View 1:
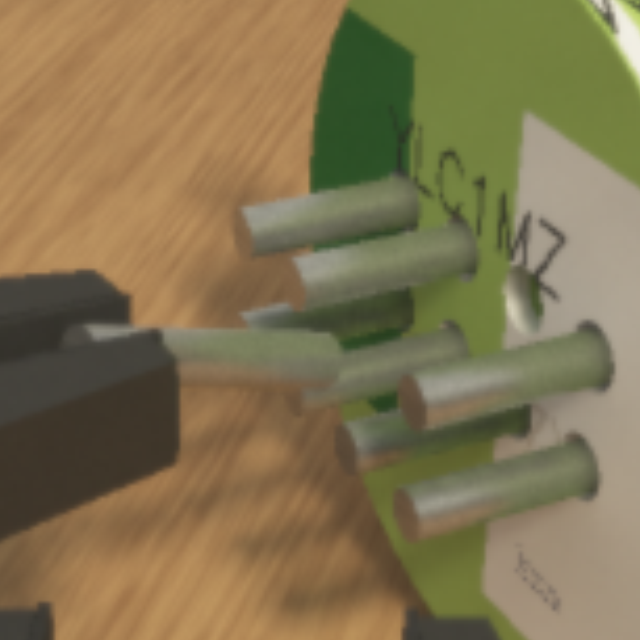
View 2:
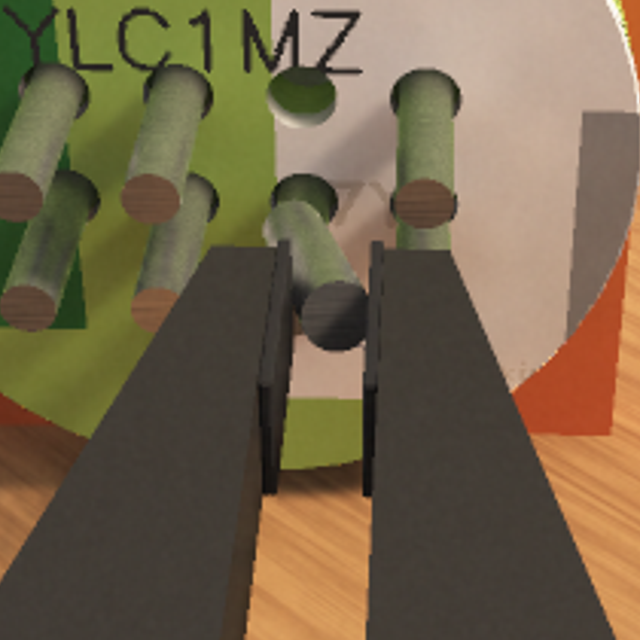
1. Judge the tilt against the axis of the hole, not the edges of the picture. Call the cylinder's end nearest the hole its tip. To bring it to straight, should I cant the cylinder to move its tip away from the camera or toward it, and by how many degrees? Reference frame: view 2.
Tip toward the camera, 21°
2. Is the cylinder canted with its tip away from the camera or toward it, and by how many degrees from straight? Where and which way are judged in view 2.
Tip away from the camera, 21°
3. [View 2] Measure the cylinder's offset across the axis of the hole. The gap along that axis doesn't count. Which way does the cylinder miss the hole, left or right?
right
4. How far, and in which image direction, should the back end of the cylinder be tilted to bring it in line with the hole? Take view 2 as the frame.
8° to the left
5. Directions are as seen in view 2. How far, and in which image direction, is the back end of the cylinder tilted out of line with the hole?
8° to the right
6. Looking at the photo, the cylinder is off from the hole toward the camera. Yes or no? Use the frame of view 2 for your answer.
No
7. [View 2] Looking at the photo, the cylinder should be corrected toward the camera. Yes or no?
Yes
